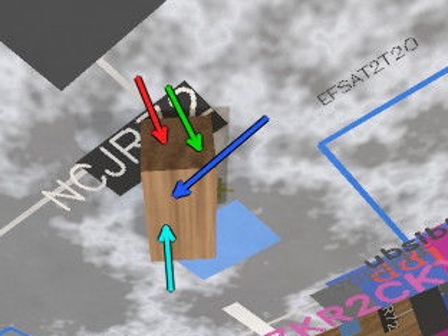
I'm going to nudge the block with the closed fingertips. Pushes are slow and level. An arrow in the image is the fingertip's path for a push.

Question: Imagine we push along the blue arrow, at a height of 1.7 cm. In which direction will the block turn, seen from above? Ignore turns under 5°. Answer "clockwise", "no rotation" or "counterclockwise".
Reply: counterclockwise
